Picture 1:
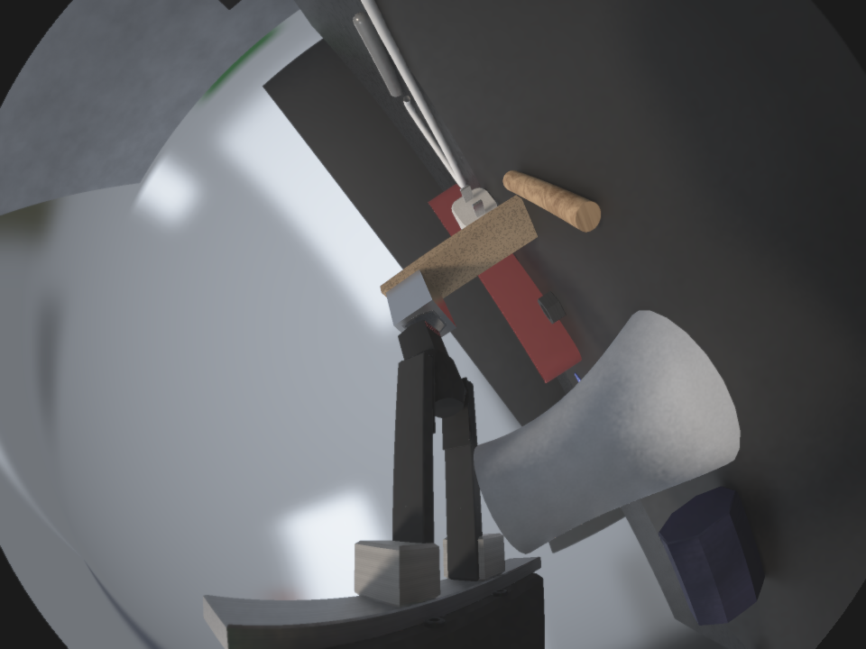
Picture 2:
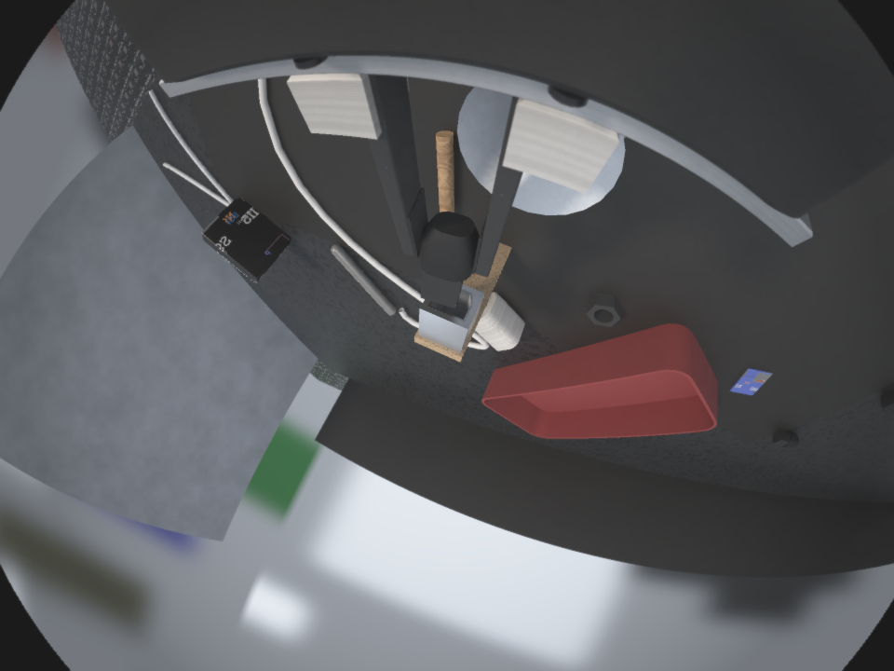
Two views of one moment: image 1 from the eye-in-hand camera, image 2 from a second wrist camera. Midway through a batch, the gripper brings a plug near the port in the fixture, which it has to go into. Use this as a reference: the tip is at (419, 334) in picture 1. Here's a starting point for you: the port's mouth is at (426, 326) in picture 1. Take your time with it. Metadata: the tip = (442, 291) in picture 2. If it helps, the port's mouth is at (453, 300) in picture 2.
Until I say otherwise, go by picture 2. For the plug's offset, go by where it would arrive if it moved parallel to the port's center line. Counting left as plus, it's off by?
4.9 mm

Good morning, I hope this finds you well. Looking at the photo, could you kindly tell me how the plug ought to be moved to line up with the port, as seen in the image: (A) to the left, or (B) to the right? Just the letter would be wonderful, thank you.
B

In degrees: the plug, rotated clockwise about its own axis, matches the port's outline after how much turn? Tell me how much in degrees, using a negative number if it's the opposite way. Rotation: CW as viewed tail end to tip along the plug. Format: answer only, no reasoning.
+7.0

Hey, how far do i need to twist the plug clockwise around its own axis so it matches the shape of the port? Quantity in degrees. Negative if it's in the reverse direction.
+7.0

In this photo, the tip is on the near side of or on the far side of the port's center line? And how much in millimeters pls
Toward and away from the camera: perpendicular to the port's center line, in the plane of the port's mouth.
Near side, 0.9 mm

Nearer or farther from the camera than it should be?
nearer

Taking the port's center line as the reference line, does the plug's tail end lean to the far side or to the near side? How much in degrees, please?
Far side, 0.2°
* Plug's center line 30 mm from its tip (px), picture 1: (440, 393)
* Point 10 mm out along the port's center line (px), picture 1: (432, 343)
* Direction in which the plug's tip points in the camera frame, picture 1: [-0.28, -0.66, 0.70]
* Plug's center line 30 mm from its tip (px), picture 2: (451, 237)
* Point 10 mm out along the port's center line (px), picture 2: (456, 286)
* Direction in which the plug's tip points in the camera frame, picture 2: [-0.13, 0.45, 0.88]
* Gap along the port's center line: 6.4 mm
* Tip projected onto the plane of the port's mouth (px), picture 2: (441, 300)
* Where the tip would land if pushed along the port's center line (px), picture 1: (416, 323)

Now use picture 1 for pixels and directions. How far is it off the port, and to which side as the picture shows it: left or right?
3.5 mm to the left

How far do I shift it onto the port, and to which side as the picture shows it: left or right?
3.5 mm to the right
